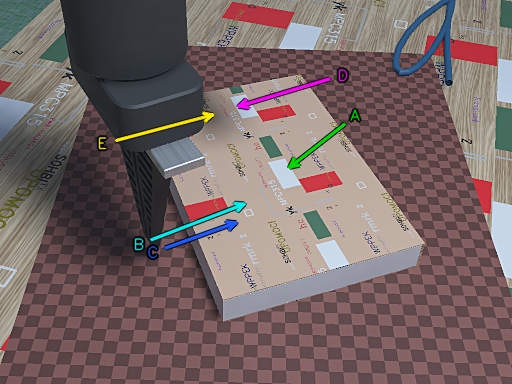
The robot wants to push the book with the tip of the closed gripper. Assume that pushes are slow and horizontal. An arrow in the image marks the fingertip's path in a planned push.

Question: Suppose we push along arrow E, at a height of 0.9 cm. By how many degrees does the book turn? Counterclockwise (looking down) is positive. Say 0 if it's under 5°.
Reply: -22
